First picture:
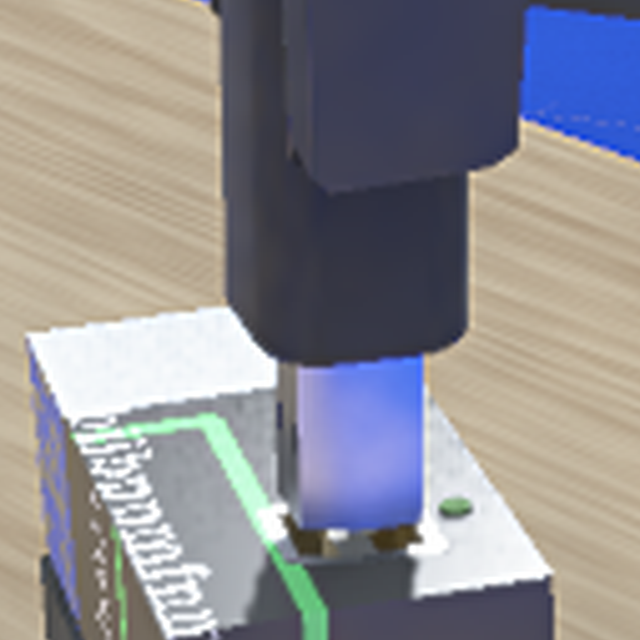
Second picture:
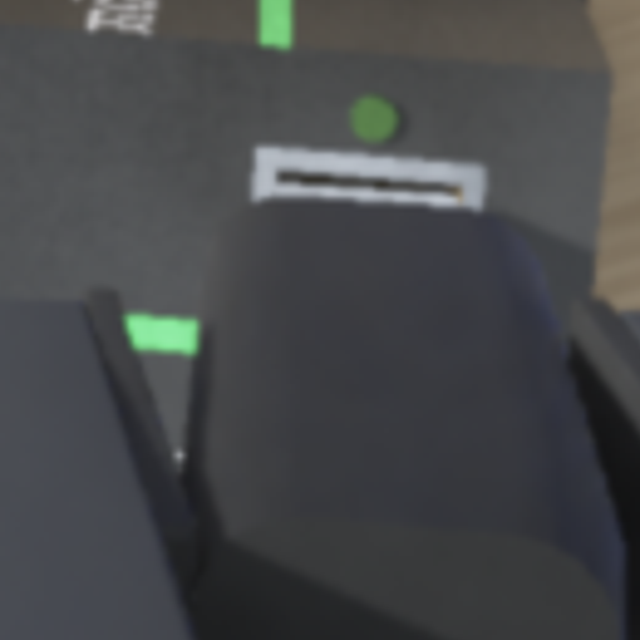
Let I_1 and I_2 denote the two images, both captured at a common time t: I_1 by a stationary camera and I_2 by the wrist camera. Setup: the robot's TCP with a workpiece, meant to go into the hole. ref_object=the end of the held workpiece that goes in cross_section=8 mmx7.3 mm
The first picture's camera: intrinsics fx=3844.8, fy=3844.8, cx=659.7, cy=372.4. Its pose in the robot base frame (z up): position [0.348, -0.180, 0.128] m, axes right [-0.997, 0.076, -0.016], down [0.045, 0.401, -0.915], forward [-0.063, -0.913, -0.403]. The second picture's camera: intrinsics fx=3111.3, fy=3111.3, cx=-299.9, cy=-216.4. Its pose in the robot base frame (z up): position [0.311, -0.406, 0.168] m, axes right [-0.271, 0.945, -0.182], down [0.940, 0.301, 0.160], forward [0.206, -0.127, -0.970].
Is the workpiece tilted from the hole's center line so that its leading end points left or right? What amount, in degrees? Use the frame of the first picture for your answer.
left, 2°
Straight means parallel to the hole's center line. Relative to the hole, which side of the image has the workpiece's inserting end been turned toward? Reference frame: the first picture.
Left
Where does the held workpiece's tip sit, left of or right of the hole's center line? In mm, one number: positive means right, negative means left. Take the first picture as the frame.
0
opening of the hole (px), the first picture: [349, 526]
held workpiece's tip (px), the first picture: [347, 506]
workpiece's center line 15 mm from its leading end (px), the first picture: [345, 273]
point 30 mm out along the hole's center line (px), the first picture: [324, 54]
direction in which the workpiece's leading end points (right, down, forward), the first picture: [-0.02, 0.92, 0.39]
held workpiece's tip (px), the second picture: [361, 267]
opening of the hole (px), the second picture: [362, 256]
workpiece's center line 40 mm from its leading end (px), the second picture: [389, 592]
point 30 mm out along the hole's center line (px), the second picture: [383, 508]
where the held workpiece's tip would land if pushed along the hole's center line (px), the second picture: [360, 258]
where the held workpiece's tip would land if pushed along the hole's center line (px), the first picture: [348, 526]
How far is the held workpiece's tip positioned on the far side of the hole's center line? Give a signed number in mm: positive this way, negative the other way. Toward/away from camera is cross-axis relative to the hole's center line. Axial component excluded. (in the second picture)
0
